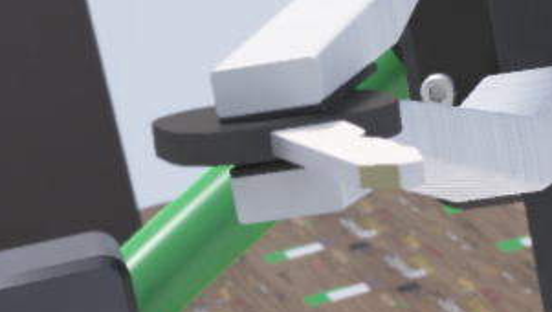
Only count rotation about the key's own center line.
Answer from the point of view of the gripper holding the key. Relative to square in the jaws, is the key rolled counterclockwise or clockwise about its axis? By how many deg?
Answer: 4° counterclockwise
